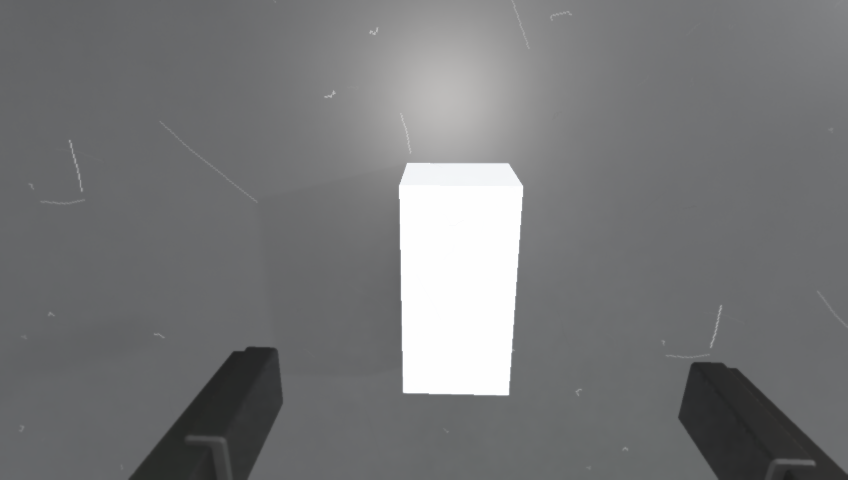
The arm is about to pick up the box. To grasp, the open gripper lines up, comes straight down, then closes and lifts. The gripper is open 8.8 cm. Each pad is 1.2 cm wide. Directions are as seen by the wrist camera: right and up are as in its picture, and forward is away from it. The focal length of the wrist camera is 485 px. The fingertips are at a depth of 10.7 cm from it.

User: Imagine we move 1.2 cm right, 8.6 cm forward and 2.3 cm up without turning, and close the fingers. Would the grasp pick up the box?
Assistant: Yes

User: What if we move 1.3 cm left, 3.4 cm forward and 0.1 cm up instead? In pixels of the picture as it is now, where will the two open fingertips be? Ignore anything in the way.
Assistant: (269, 340) and (573, 350)

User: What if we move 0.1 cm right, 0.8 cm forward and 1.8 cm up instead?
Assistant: (297, 291) and (671, 302)

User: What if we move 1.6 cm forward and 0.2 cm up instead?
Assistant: (300, 351) and (648, 363)

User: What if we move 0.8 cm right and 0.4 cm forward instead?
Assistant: (319, 370) and (706, 384)
